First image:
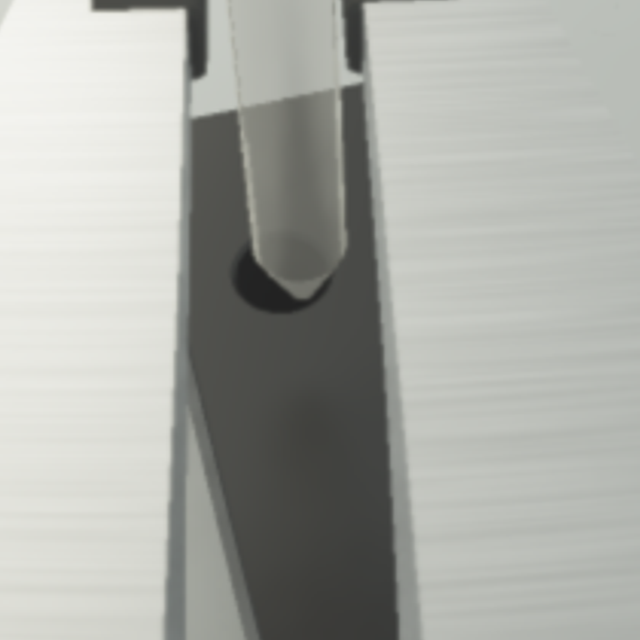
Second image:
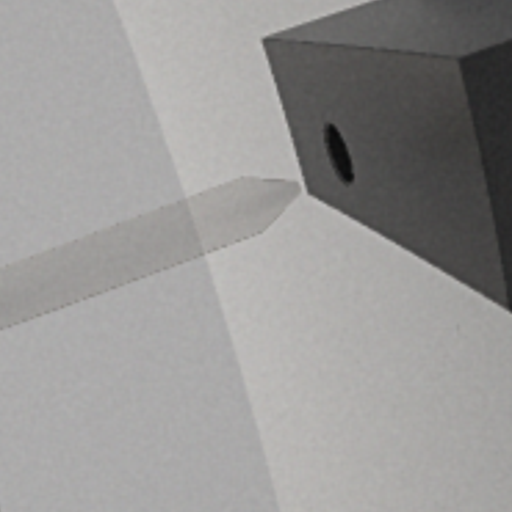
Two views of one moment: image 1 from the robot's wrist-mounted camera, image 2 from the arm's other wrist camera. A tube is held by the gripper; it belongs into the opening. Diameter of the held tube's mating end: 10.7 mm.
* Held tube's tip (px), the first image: (302, 289)
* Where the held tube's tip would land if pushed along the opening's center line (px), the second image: (362, 163)

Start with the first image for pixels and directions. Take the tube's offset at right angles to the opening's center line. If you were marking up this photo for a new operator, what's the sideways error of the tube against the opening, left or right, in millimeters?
Right, 2.5 mm

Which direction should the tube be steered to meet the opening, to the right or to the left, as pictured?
It should be steered to the left.
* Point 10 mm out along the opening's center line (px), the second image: (293, 170)
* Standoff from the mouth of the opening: 13.3 mm
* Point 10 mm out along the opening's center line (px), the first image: (279, 227)
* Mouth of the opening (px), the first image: (281, 271)
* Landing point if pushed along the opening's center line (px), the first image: (304, 347)
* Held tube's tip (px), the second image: (298, 187)

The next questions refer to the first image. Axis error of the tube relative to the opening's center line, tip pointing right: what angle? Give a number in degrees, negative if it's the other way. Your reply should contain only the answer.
+1

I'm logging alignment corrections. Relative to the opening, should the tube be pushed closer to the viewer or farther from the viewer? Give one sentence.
It should be pushed farther from the viewer.

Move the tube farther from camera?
Yes

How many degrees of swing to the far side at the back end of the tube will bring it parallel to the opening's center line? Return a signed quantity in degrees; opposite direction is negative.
0
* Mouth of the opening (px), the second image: (338, 154)
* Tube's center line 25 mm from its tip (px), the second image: (173, 234)
